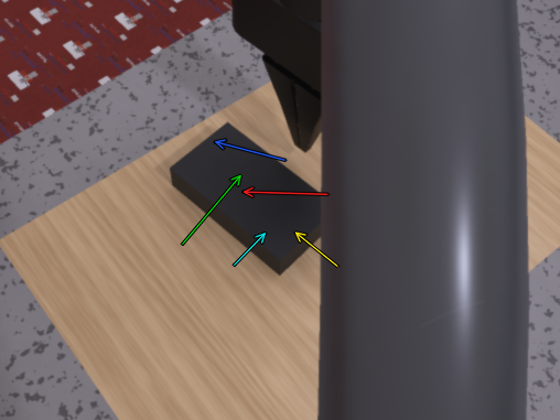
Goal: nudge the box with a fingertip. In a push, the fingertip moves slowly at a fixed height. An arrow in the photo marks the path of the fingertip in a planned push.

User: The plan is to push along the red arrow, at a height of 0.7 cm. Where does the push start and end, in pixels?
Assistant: From (327, 194) to (244, 191)

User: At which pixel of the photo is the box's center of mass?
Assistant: (252, 195)

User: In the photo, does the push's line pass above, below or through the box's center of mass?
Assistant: Through it

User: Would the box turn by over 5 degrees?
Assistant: No.
